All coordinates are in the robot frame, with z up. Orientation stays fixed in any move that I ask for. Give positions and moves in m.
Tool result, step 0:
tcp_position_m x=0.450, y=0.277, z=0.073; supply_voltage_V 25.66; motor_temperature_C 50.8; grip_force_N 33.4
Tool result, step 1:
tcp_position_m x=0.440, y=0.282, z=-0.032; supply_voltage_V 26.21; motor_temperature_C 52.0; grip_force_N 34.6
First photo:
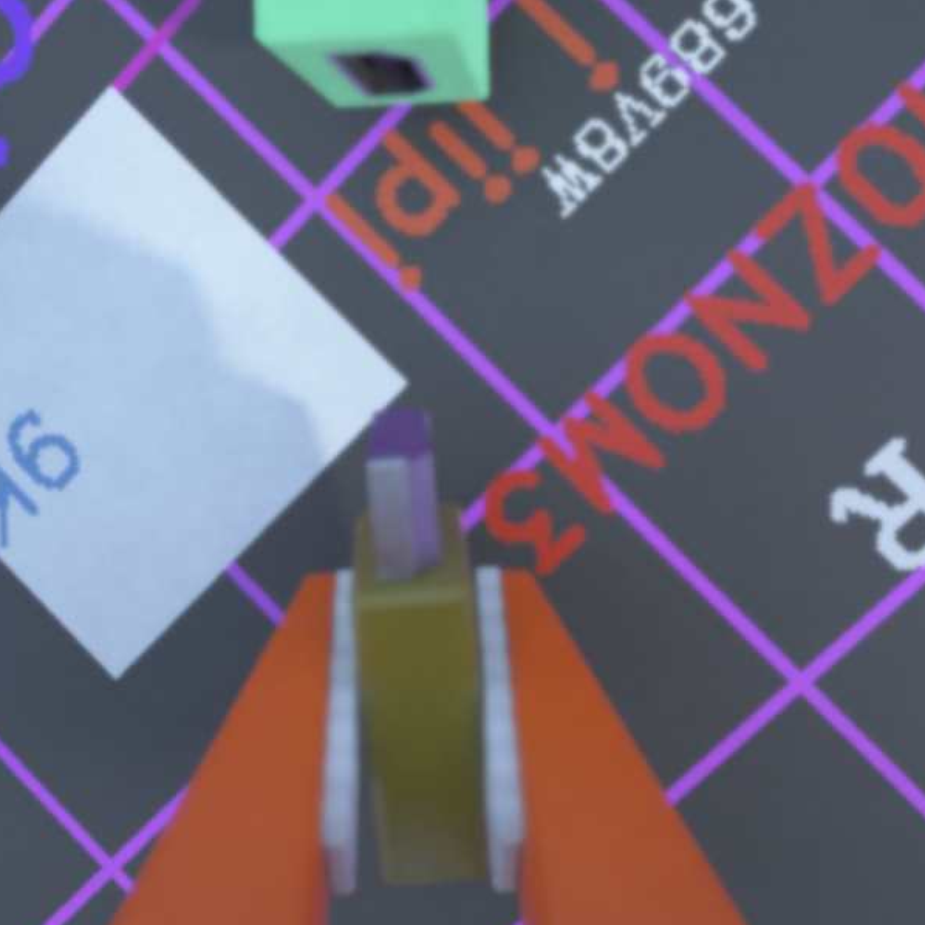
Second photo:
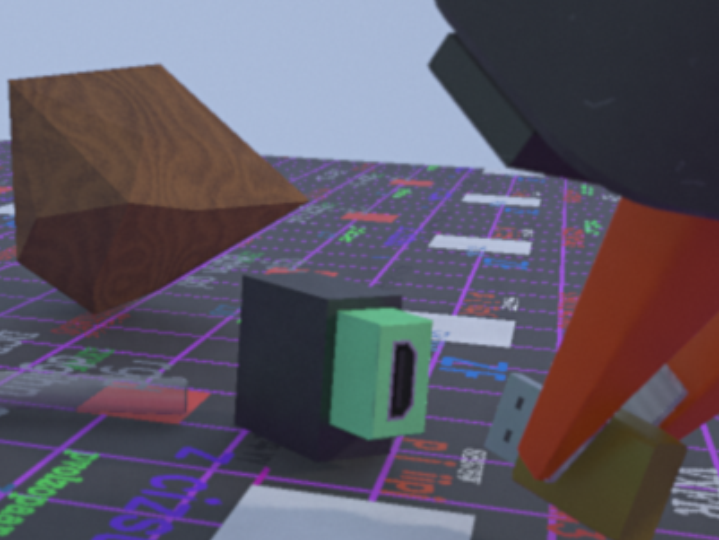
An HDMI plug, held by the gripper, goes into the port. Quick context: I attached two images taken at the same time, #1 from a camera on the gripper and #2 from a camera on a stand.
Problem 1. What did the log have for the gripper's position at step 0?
x=0.450, y=0.277, z=0.073

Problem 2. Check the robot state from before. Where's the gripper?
x=0.440, y=0.282, z=-0.032
